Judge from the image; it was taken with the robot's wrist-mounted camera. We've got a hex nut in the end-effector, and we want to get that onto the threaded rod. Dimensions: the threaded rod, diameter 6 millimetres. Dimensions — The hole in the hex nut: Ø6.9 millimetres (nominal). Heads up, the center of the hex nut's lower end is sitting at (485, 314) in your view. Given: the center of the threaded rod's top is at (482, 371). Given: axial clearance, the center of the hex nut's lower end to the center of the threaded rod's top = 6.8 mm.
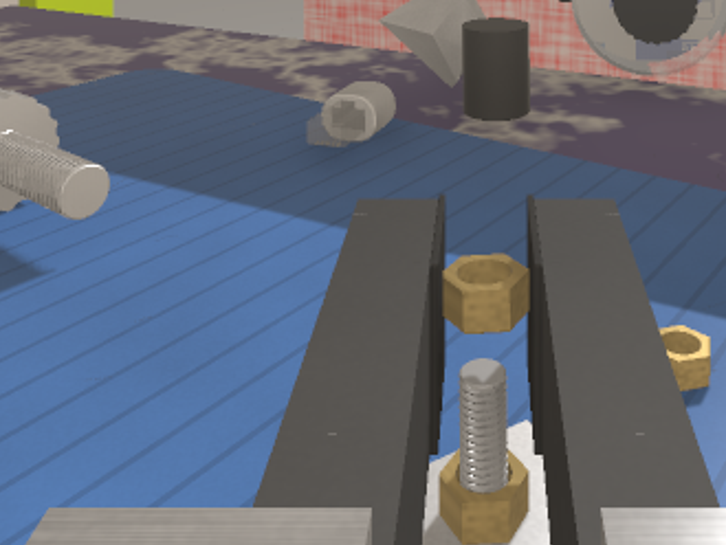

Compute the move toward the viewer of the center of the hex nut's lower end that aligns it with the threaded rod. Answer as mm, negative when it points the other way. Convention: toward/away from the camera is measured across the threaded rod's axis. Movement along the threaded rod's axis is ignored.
+0.4
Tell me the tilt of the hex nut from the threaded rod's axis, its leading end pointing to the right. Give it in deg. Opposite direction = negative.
+1.3
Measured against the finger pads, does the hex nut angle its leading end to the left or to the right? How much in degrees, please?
Right, 2.0°
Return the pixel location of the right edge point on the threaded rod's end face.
(506, 371)
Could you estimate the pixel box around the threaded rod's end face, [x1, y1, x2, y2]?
[459, 357, 506, 386]
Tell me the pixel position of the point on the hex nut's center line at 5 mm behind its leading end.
(484, 272)
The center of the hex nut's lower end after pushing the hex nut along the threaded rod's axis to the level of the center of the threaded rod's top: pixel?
(486, 369)
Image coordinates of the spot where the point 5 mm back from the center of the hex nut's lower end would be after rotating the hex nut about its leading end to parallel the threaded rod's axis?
(485, 273)
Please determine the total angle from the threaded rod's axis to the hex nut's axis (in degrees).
2.5°
